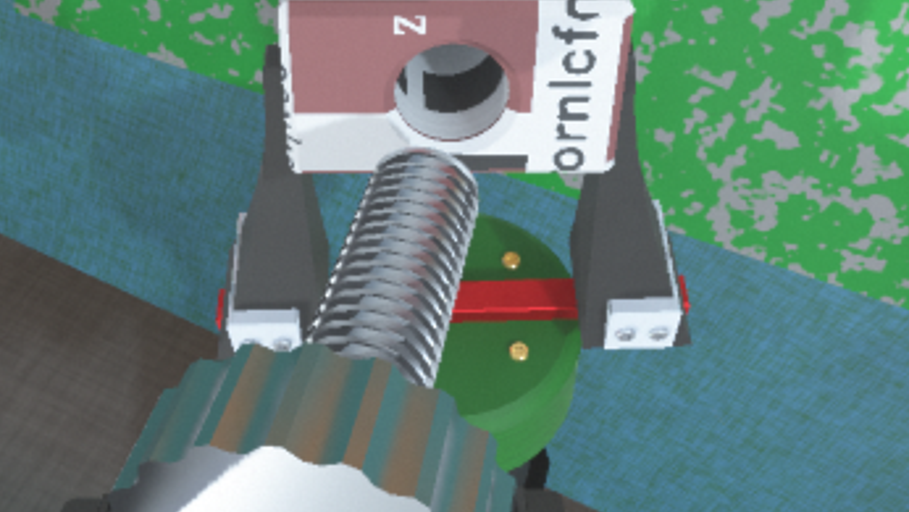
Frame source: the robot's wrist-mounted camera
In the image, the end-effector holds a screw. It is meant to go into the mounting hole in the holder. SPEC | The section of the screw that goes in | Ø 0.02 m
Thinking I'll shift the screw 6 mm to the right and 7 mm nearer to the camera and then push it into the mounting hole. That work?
Not yet. Tilt the screw's tail end 12° to the right, pivoting on its tip. Then make that move, and push it straight in.
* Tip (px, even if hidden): (424, 190)
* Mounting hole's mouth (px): (452, 100)
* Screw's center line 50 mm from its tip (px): (355, 404)
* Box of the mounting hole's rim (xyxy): [394, 49, 510, 147]
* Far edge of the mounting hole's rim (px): (455, 147)
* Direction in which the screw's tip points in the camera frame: [0.20, -0.56, 0.81]
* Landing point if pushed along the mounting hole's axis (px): (422, 135)
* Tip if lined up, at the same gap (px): (457, 153)
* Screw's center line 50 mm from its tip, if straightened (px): (434, 410)
